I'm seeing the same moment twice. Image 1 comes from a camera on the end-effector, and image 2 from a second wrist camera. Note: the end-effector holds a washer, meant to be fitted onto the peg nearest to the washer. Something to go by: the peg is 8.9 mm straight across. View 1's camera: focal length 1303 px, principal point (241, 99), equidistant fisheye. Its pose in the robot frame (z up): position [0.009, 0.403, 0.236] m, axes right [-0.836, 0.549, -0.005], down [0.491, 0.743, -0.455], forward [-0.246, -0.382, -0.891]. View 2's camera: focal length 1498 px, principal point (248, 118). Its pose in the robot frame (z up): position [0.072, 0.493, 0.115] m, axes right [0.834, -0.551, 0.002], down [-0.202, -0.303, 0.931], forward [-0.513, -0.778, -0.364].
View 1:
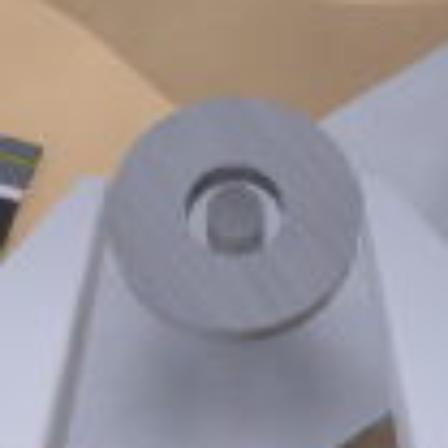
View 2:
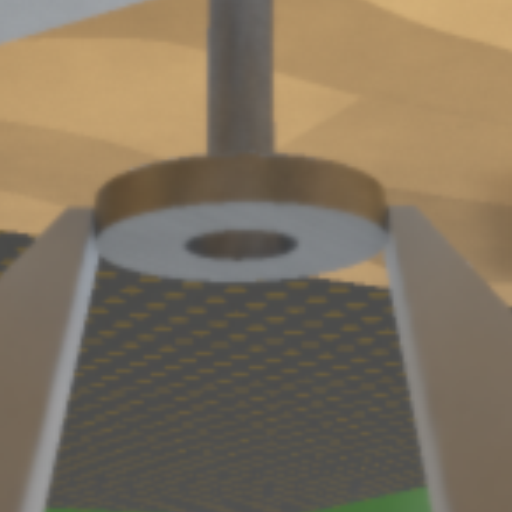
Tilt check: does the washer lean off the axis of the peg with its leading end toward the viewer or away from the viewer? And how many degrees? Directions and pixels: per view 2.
toward, 1 degree

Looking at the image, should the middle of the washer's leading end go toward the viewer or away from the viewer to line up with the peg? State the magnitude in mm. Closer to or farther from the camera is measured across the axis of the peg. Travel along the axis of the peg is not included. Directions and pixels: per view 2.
away, 2.5 mm
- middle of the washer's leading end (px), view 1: (235, 225)
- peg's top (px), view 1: (235, 211)
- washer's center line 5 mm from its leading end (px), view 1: (234, 212)
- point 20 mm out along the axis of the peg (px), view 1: (233, 156)
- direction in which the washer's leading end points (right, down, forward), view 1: [0.02, 0.47, 0.88]
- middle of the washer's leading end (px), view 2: (240, 198)
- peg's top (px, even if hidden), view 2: (240, 200)
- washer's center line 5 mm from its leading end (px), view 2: (241, 236)
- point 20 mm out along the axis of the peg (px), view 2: (240, 353)
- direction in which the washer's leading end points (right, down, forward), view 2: [-0.02, -0.94, 0.35]
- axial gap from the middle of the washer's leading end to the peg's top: 0.5 mm
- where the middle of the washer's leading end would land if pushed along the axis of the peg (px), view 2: (240, 194)
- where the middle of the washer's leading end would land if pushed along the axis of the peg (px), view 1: (235, 227)

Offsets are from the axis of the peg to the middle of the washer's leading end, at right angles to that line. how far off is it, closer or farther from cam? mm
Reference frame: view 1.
closer, 2.5 mm

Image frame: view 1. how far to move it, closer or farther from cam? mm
farther, 2.5 mm

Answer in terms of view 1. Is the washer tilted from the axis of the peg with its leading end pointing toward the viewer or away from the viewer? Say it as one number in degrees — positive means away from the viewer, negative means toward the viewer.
-1
